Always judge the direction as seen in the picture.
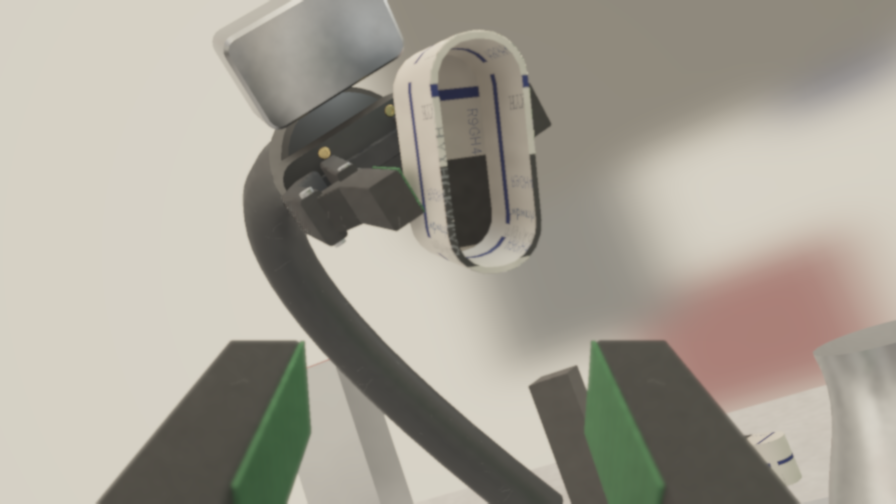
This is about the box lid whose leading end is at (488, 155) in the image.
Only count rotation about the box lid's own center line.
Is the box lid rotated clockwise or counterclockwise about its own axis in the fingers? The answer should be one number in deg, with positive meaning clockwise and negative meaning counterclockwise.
25
